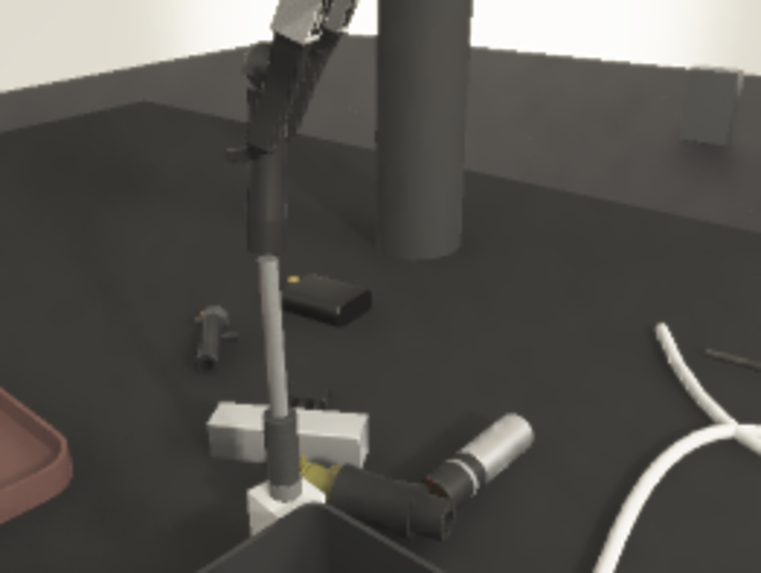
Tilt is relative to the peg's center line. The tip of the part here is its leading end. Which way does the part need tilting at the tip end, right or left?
Right
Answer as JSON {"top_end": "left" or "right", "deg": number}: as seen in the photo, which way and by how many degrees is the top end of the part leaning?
{"top_end": "right", "deg": 5}
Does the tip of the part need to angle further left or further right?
Further right
